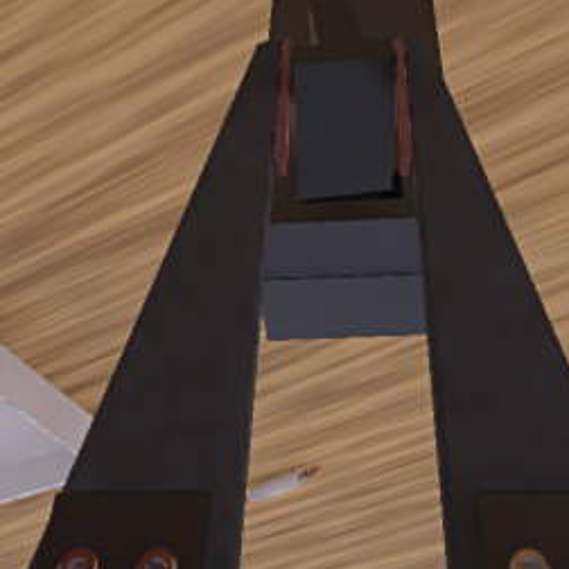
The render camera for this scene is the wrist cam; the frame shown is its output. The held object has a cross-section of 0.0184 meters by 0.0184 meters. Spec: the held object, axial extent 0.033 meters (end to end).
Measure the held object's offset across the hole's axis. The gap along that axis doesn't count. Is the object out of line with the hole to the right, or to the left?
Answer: left
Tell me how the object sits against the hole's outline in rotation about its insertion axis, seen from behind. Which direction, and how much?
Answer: Counterclockwise, 9 degrees
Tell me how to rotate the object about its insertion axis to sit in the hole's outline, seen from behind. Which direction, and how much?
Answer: Clockwise, 9 degrees
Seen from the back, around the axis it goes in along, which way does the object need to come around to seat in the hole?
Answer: Clockwise
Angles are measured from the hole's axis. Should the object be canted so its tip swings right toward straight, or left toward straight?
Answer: Right
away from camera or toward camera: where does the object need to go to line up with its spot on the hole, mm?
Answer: away from camera, 7 mm
